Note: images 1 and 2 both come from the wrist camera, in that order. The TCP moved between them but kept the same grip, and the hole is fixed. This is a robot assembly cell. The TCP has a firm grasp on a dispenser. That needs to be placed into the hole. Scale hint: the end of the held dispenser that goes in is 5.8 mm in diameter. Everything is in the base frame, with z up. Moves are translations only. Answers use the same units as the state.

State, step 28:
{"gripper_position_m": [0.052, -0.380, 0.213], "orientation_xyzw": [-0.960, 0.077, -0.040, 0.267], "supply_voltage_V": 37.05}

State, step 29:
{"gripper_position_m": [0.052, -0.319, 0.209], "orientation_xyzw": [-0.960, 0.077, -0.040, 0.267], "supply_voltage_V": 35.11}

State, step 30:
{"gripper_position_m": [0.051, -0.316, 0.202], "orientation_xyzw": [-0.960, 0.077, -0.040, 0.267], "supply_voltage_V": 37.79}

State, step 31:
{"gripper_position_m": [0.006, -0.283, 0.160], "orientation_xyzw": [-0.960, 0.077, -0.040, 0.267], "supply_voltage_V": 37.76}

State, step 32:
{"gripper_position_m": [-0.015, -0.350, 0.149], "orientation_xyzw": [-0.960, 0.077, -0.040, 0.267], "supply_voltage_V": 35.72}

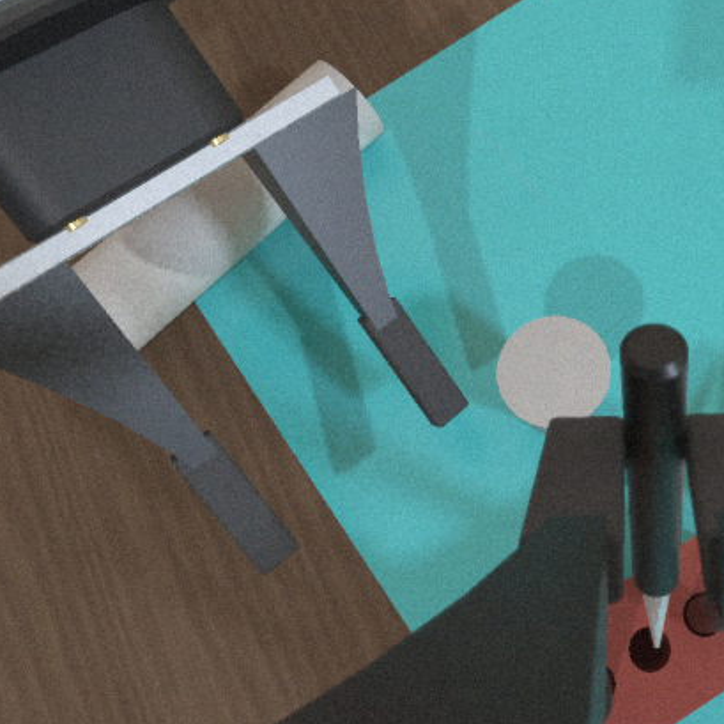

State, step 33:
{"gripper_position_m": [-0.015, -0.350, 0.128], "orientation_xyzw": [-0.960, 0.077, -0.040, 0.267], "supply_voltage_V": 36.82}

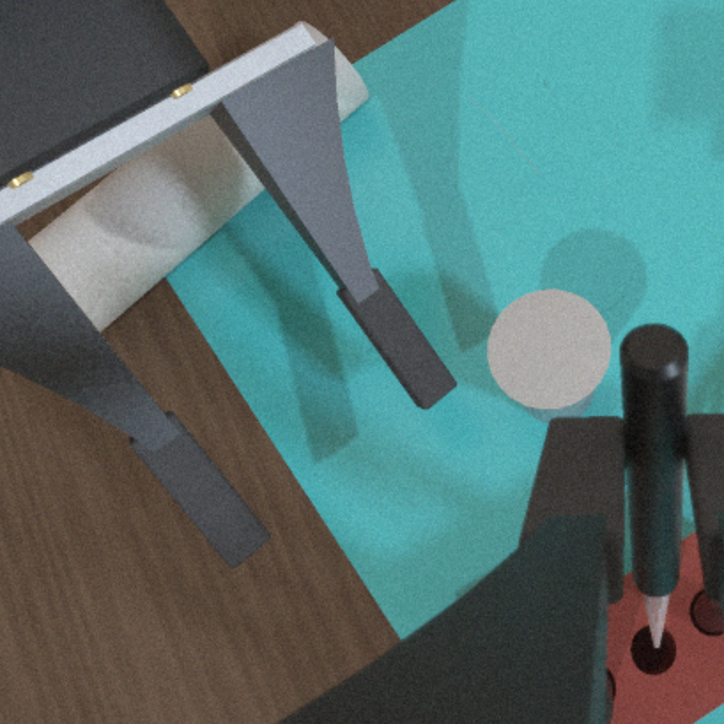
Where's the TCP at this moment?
[-0.015, -0.350, 0.128]

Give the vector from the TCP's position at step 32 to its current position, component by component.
[0.000, 0.000, -0.021]
